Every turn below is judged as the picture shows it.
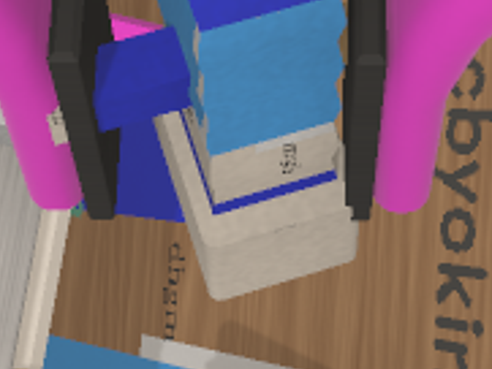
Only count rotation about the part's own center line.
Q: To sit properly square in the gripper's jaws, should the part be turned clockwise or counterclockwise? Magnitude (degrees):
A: clockwise, 18 degrees
